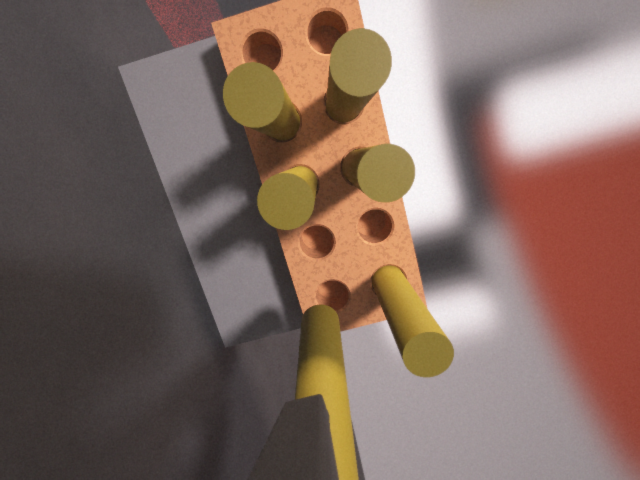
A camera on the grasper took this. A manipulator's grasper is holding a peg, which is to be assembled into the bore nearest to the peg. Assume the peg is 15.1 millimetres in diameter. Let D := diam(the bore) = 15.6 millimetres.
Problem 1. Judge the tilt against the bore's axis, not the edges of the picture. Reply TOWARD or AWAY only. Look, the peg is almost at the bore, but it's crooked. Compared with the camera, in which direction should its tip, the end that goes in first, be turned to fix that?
AWAY
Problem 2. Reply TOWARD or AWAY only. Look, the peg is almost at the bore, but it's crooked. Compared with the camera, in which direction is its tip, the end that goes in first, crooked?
TOWARD
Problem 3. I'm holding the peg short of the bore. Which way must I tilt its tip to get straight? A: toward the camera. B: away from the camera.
B
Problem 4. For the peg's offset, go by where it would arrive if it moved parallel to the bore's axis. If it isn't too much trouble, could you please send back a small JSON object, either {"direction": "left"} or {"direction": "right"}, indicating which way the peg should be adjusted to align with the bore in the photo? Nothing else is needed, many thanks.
{"direction": "right"}
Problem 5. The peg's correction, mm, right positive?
5.7 mm
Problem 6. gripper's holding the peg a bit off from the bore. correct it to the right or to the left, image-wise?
to the right
